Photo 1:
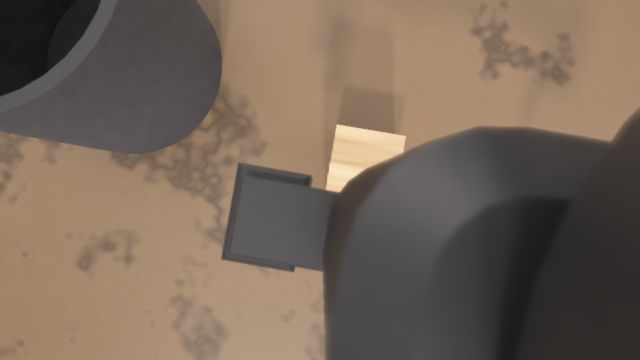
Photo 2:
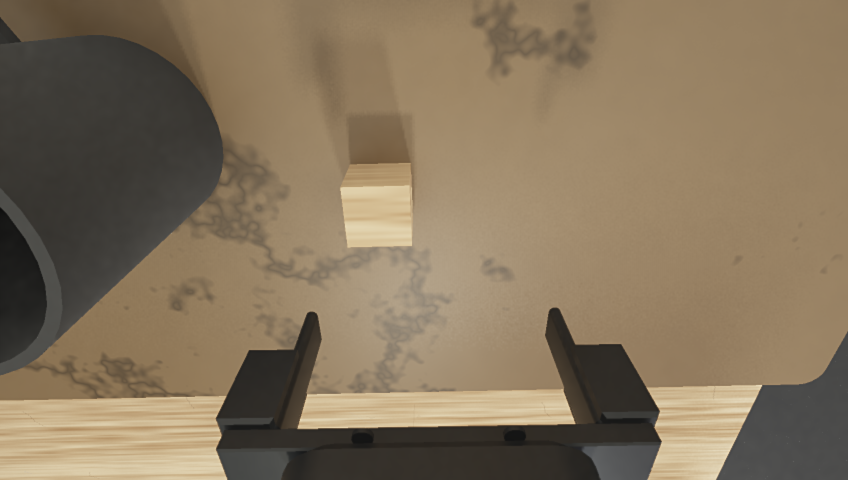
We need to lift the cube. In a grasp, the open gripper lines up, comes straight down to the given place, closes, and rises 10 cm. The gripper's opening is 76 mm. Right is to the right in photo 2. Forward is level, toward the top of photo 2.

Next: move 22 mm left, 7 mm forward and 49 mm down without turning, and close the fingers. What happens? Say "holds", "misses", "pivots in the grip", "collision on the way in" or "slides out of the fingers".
holds

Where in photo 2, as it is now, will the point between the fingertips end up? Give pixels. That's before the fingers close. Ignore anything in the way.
[379, 236]

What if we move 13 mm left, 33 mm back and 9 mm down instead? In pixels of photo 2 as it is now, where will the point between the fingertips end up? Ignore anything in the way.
[397, 375]

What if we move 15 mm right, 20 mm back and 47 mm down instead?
[464, 291]
